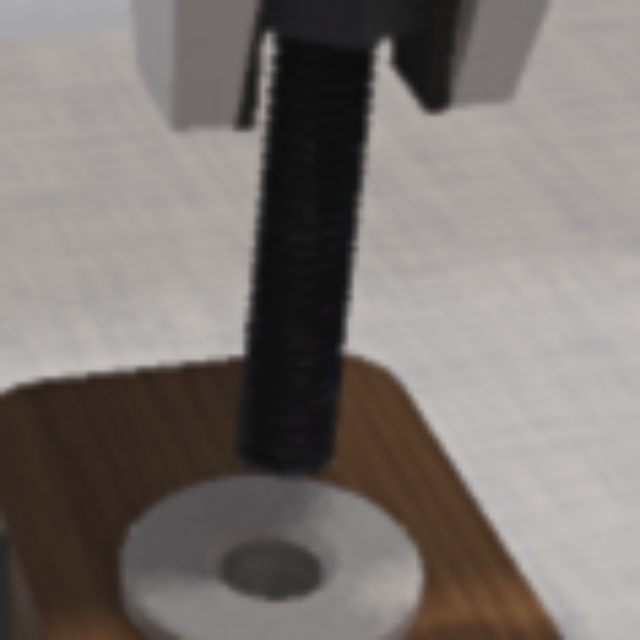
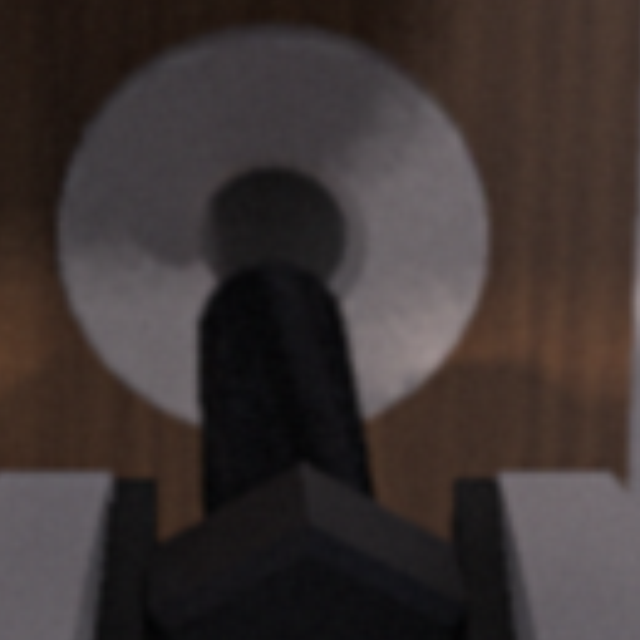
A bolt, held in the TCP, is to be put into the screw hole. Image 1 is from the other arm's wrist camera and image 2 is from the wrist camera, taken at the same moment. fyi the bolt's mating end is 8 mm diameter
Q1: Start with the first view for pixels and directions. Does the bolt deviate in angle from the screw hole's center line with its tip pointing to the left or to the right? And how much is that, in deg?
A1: 1° left
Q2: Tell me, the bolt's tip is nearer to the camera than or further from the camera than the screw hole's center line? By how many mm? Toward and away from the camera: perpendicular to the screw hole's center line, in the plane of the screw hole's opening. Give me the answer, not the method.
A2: 0.7 mm nearer
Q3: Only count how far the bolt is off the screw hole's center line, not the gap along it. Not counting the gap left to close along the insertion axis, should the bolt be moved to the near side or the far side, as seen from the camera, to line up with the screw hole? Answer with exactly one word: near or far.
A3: far
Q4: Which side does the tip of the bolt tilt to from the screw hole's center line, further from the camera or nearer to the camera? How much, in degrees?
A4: 4° nearer
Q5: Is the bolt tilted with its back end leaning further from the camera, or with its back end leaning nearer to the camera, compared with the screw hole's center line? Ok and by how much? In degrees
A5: 4° further
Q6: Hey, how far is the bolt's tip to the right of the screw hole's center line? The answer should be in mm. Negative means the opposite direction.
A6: 0.3
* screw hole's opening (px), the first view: [272, 559]
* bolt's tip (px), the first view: [283, 453]
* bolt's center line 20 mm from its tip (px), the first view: [307, 217]
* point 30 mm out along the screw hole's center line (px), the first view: [297, 225]
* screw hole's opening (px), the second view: [272, 243]
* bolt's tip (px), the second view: [271, 329]
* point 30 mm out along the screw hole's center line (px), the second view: [266, 481]
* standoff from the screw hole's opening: 10.4 mm
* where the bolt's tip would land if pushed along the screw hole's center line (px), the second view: [273, 255]
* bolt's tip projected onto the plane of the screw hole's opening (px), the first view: [275, 565]
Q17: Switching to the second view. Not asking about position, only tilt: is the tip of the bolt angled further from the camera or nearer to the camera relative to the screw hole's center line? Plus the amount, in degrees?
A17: 3° further
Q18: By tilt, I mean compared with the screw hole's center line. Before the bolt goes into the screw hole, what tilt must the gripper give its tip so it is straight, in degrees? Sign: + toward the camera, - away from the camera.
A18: +3°
